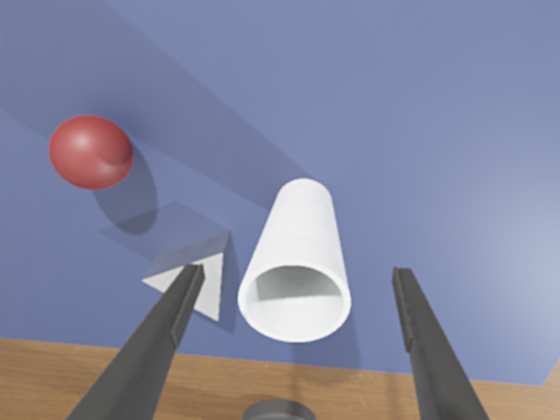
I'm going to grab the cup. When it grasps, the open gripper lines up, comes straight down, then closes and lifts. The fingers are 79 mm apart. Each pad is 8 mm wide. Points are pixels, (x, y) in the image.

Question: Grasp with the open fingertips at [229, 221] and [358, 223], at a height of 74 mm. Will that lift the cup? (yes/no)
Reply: no
